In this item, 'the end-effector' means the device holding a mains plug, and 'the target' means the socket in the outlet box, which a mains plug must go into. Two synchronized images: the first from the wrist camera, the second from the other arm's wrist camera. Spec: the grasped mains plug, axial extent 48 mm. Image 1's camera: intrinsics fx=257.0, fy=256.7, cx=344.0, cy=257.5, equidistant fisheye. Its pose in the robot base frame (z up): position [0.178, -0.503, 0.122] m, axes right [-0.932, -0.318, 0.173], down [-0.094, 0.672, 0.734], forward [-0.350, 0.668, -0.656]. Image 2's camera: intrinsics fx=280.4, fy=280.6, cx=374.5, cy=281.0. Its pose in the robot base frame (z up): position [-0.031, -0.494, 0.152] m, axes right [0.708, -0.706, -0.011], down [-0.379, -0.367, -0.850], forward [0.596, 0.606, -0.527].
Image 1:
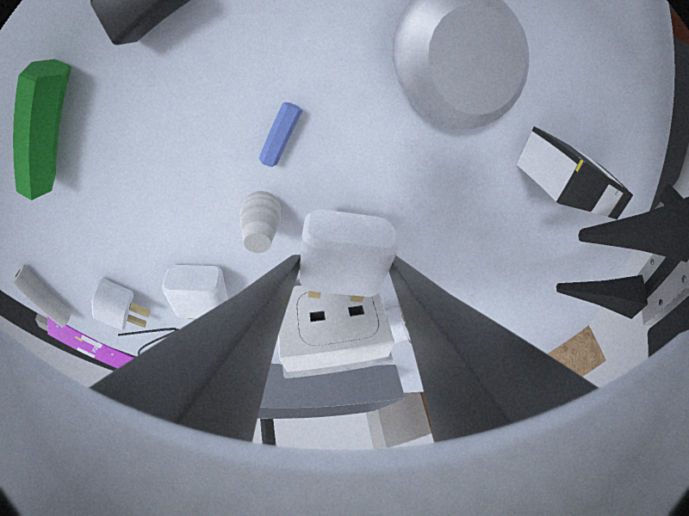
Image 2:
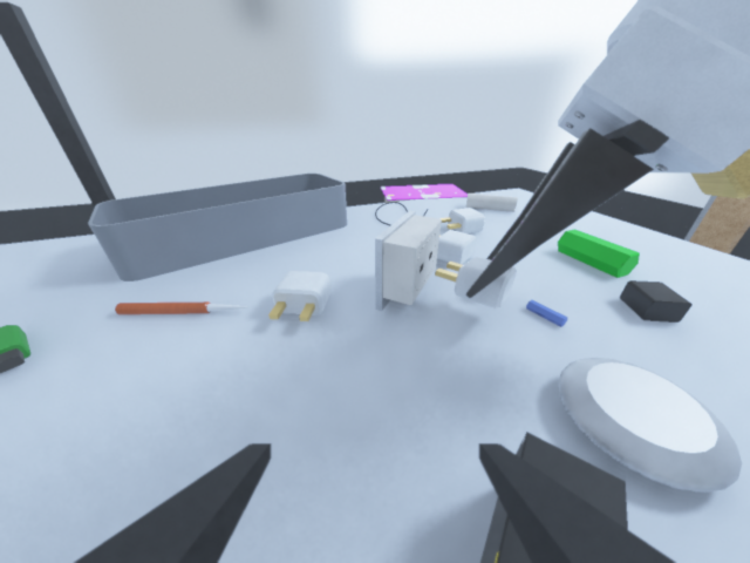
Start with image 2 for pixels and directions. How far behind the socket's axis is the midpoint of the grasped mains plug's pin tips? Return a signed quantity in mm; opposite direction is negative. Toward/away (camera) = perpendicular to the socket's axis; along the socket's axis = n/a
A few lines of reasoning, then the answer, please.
Image 2: tip at (442, 268), socket at (426, 261)
Image 1: tip at (335, 297), socket at (336, 313)
Let g be the gap along the axis, d the offset away from image 2's camera, and s the offset downward in image 2
s ≈ 2.2 mm
In image 2 it looks 12.8 mm out along the axis: 0.97 g + 0.24 d = 12.8
In image 1 it looks -0.6 mm across the axis (right is positive): -0.93 d + 0.36 s = -0.6
Solving: g = 12.8 mm, d = 1.5 mm
So: 1.5
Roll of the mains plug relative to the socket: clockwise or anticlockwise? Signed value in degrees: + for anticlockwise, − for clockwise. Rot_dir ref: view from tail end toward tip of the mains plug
-10
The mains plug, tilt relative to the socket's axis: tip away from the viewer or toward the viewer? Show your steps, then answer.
If it were straight, the mains plug would be seen about 80° from end-on
It's seen about 72° from end-on
Its tail end leans 80 - 72 = 8° toward the viewer, so its tip points away from the viewer
So: away
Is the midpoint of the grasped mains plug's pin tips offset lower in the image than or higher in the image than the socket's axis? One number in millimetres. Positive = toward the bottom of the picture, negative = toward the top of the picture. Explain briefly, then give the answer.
Tip at (442, 268), socket at (426, 261)
Gap along the axis ≈ 12.8 mm
Pushed straight in, it lands at (426, 264)
Its miss has a component of 3.0 px toward the bottom of the picture
Scale that way ≈ 1.31 px/mm
Offset = 3.0 / 1.31 = 2.3 mm
So: 2.3
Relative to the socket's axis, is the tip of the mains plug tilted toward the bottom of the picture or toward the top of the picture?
up
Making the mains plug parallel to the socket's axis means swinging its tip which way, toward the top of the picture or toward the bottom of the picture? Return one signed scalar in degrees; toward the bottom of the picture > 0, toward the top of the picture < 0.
5
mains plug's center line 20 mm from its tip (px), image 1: (341, 272)
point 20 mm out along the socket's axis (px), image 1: (336, 293)
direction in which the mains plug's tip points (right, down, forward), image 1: [-0.16, 0.68, 0.71]
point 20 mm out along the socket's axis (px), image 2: (452, 267)
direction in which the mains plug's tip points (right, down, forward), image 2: [-0.81, -0.31, 0.50]
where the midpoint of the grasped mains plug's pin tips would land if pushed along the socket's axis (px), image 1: (335, 309)
